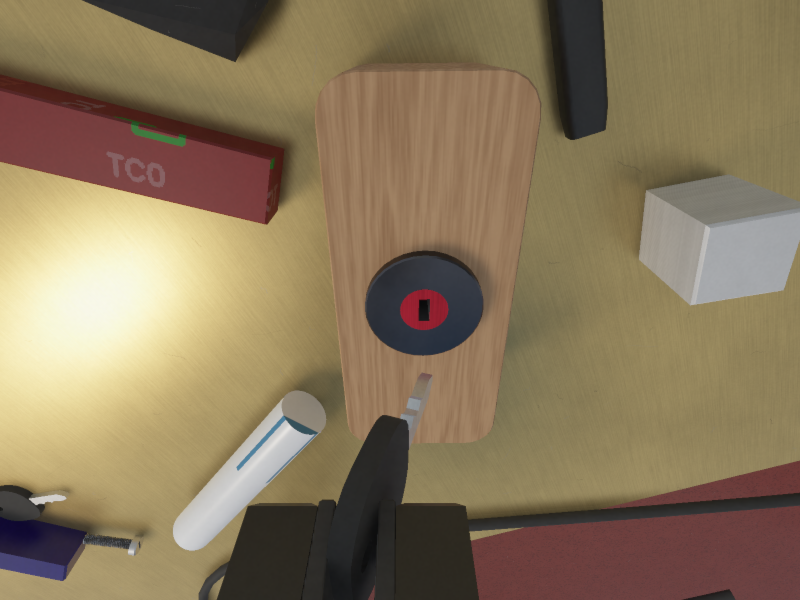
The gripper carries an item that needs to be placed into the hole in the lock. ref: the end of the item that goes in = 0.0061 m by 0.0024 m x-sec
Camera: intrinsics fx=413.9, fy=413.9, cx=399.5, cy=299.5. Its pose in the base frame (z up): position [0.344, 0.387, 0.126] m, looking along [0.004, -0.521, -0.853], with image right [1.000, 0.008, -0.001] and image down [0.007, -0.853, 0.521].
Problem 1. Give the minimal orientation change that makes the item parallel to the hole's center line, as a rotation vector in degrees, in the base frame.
[0, 18, 0]

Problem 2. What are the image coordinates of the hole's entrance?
(424, 310)

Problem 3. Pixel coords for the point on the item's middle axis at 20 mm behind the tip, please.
(397, 450)

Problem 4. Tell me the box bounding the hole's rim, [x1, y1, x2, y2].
[418, 299, 430, 321]

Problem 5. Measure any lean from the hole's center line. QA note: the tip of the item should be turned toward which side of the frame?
Left

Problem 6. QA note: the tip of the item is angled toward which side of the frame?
Right

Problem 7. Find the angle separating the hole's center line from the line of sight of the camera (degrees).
33°

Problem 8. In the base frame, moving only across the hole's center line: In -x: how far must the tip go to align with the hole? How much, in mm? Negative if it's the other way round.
0

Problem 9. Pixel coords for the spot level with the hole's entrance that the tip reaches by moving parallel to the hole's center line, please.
(422, 320)

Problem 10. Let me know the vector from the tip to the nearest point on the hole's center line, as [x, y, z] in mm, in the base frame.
[0.3, 3.1, 0.0]

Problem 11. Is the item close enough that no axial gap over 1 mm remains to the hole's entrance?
No

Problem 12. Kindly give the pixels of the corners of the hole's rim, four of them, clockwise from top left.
(418, 299), (430, 299), (429, 320), (418, 321)

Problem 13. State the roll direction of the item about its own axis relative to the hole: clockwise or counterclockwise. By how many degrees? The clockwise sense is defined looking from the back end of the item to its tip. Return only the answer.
Clockwise, 1°

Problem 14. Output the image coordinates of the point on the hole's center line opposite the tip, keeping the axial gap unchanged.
(429, 365)

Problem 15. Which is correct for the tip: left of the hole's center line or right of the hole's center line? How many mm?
Left, 1 mm

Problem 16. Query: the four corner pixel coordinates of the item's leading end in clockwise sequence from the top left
(421, 372), (432, 374), (432, 381), (421, 379)

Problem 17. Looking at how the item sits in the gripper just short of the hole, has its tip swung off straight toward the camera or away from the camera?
Its tip has swung 2° away from the camera.

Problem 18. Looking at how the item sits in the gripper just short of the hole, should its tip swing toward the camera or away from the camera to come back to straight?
Its tip should swing 2° toward the camera.

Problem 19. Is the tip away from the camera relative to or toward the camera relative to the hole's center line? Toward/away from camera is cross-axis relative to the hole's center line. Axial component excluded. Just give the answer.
Away

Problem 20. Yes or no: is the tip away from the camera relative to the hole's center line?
Yes

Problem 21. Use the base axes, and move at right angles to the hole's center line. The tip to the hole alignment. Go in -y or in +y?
+y

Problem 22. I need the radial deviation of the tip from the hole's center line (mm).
3 mm
